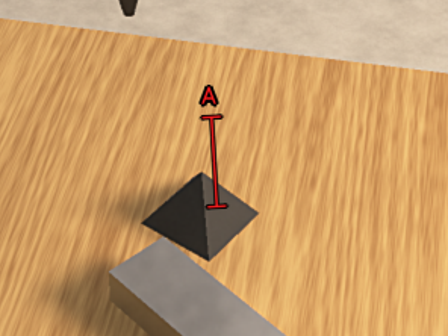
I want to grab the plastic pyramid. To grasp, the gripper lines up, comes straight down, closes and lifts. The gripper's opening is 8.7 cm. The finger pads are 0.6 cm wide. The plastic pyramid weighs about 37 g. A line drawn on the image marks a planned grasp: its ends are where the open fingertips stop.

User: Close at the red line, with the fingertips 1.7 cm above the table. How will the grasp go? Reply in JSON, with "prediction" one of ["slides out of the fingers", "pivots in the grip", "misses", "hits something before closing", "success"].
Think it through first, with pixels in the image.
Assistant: Open fingertips: (211, 117) and (216, 206)
Way in: a finger hits the plastic pyramid at (212, 195).
Answer: {"prediction": "hits something before closing"}
